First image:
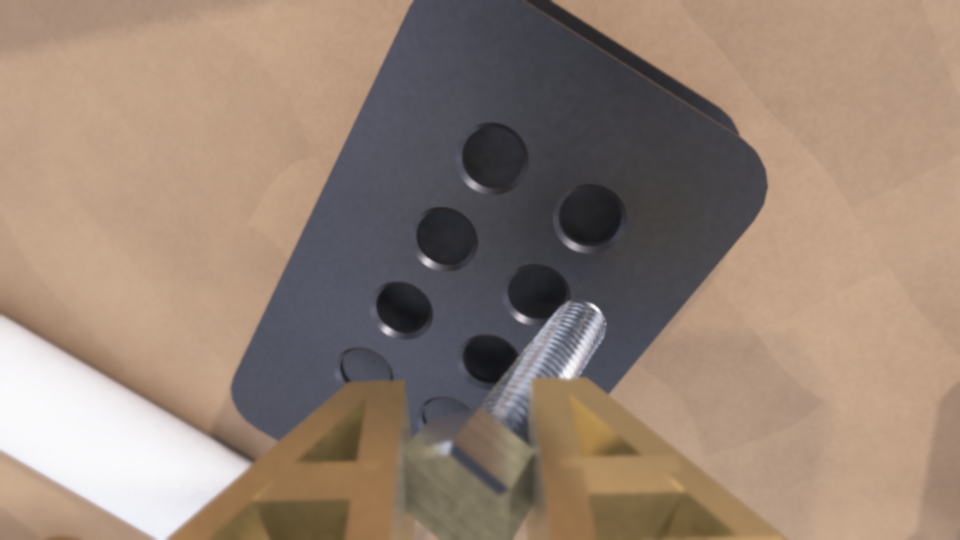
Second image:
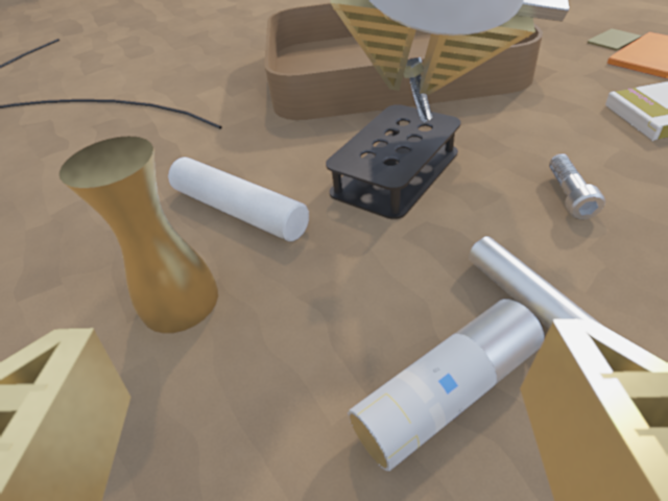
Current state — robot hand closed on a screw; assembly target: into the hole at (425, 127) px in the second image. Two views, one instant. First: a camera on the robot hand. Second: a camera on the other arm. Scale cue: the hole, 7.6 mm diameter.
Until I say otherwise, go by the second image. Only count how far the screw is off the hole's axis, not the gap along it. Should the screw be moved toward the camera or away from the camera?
away from the camera

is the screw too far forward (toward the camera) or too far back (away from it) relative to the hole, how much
too far forward, 8.8 mm

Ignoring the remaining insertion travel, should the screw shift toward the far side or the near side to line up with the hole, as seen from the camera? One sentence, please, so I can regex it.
It should shift toward the far side.

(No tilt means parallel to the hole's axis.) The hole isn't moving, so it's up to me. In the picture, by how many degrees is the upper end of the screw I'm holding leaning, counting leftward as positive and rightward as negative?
15.7°

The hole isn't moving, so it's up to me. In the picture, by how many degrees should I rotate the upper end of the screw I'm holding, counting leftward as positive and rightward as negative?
-15.7°

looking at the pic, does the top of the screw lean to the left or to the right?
left
